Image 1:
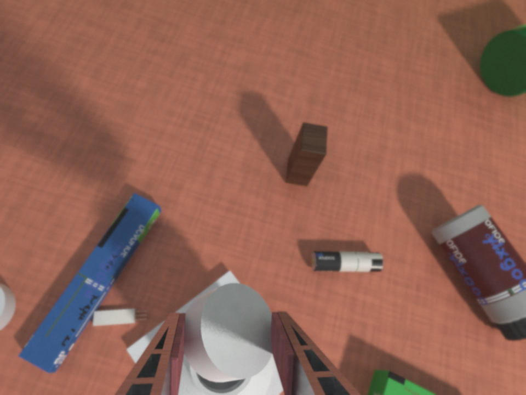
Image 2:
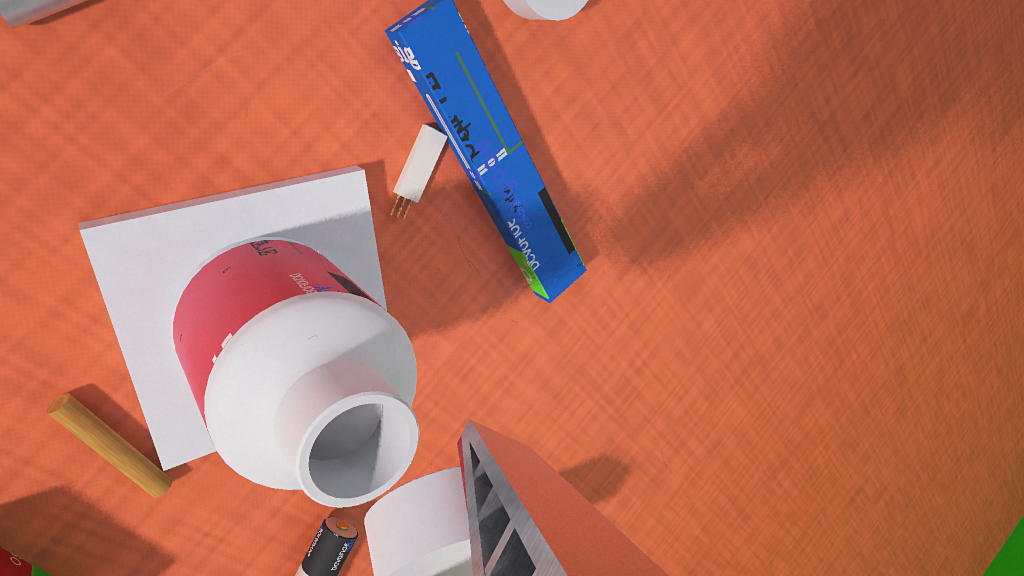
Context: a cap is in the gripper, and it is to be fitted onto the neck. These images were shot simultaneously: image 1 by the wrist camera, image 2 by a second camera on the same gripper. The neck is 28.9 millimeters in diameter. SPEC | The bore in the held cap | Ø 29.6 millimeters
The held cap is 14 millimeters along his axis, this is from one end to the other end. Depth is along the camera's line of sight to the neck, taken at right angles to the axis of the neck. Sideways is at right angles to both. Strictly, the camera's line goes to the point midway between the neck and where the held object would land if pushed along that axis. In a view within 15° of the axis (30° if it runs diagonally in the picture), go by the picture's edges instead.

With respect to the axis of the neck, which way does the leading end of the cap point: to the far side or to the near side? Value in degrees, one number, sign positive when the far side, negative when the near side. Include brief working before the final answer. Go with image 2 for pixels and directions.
If it were straight, the cap would be seen about 46° from end-on
It's seen about 70° from end-on
Its rear end leans 70 - 46 = 24° to the far side, so its leading end points to the near side
=> -24
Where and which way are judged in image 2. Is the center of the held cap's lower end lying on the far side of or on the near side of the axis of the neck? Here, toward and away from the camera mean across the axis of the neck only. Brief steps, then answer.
Leading end at (444, 500), neck at (361, 451)
Gap along the axis ≈ 20.4 mm
Pushed straight on, it lands at (403, 450)
Its miss has a component of 25.7 px to the far side
Scale that way ≈ 3.4 px/mm
Offset = 25.7 / 3.4 = 7.6 mm
=> far side
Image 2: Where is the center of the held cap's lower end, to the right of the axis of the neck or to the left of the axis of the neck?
right
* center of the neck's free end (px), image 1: (222, 362)
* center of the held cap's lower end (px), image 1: (219, 334)
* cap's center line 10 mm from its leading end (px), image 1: (234, 330)
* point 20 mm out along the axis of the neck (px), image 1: (224, 363)
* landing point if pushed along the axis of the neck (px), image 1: (217, 336)
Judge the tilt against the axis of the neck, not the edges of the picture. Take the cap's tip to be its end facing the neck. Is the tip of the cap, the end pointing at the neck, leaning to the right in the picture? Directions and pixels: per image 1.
No
